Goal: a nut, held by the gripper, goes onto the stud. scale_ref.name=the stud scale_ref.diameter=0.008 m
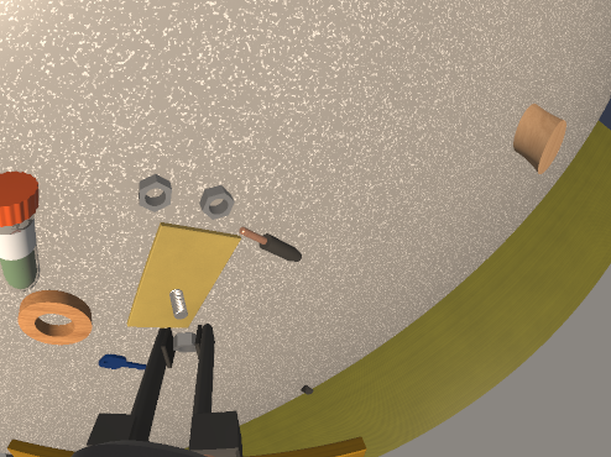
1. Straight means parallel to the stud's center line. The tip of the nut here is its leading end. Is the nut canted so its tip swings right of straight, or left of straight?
Right

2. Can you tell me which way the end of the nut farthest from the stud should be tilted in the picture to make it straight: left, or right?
Right

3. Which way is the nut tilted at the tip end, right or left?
Right

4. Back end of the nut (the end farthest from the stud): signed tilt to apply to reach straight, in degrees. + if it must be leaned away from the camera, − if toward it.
-9°

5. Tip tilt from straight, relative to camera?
9° toward the camera.
